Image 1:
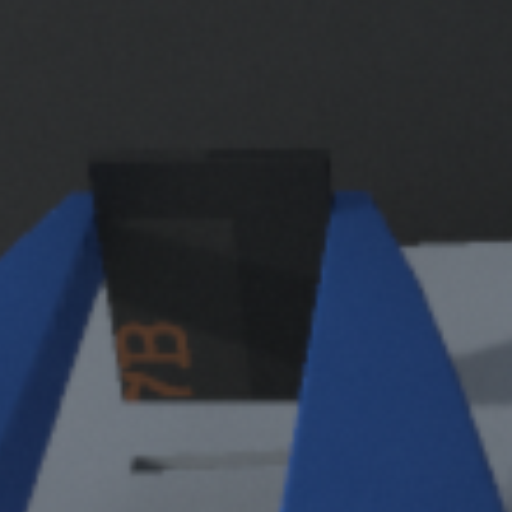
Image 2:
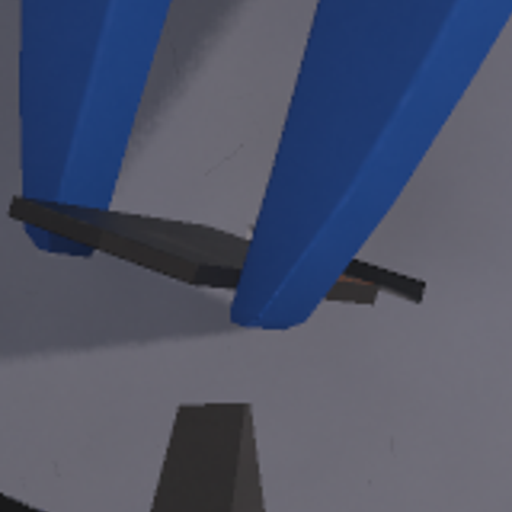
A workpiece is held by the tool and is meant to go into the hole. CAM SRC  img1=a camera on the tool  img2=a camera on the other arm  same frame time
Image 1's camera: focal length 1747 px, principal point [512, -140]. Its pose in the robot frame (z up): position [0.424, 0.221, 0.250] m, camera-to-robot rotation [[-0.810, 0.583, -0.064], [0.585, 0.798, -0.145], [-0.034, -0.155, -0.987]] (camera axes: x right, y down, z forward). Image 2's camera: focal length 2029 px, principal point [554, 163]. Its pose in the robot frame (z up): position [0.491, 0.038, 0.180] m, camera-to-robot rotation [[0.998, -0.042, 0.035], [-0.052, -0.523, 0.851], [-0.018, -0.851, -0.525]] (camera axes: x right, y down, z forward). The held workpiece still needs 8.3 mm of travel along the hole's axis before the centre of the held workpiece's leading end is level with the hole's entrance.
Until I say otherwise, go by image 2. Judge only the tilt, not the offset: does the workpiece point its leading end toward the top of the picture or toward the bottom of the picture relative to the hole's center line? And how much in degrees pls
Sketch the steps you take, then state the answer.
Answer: Leading end at [289, 264]
30 mm back along its center line: [112, 240]
If it were straight, that would be at [116, 269]
The difference has a component of 29.2 px toward the top of the picture
At about 10.38 px/mm, that's 29.2 / 10.38 = 2.8 mm
Its tail end leans asin(2.8 / 30) = 5° that way, so its leading end points toward the bottom of the picture
Answer: 5° down
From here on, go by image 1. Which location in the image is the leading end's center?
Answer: [235, 397]
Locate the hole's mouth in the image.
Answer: [242, 459]
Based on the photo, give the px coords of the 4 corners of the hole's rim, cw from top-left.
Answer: [134, 456], [353, 446], [351, 462], [129, 472]
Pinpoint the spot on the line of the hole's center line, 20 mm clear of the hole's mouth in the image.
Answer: [220, 307]
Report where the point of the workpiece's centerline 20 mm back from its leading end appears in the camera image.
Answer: [218, 249]
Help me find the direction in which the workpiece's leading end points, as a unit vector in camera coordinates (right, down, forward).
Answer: [0.02, 0.90, 0.44]
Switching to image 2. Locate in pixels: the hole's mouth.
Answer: [332, 263]
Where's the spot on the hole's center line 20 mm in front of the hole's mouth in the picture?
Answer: [229, 266]
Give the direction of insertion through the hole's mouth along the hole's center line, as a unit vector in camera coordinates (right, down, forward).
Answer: [0.44, 0.03, 0.90]
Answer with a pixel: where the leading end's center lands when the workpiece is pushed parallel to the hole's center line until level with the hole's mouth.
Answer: [331, 263]
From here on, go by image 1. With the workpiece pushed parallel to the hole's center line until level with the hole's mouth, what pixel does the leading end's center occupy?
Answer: [244, 459]
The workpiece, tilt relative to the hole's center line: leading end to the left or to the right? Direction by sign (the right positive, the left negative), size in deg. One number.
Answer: -1
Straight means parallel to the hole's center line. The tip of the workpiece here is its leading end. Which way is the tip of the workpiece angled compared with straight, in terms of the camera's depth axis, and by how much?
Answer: Away from the camera, 5°
